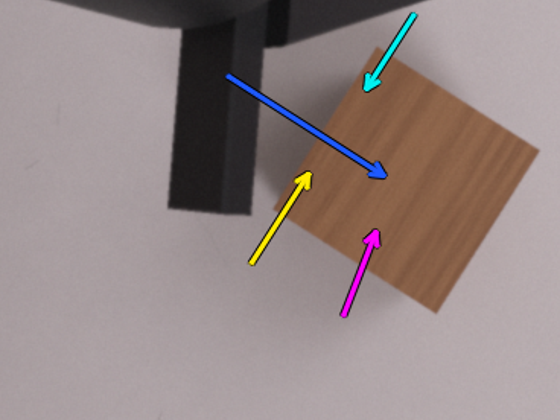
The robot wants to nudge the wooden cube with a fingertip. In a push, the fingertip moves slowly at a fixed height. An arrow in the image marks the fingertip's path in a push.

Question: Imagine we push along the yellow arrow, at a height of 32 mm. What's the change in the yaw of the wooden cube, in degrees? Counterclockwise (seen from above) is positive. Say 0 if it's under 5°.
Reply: -21
